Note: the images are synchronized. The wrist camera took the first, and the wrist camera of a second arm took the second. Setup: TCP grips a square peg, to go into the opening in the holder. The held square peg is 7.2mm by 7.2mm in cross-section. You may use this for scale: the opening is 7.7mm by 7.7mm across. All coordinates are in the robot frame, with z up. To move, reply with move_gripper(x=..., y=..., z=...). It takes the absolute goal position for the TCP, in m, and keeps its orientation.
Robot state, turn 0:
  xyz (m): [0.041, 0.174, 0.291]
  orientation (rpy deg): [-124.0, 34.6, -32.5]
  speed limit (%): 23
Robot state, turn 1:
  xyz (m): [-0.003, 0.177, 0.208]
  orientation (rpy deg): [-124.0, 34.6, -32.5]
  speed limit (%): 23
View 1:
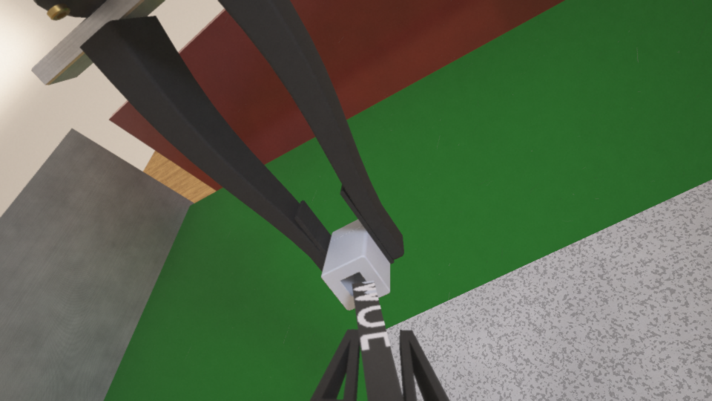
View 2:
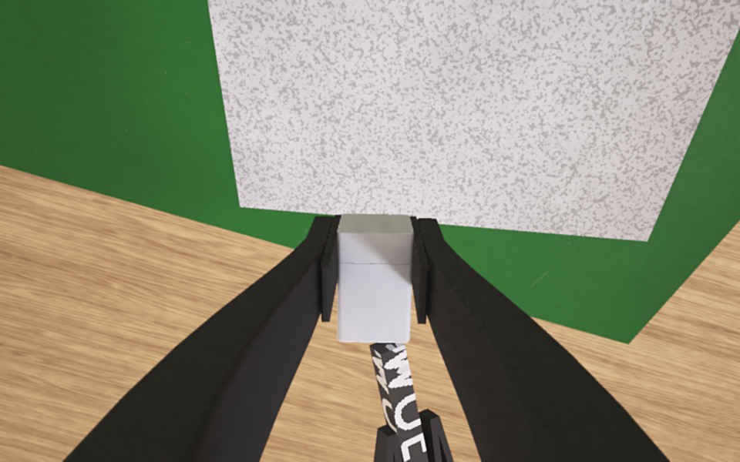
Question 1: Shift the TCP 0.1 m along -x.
move_gripper(x=-0.103, y=0.177, z=0.208)
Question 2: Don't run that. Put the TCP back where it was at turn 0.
move_gripper(x=0.041, y=0.174, z=0.291)
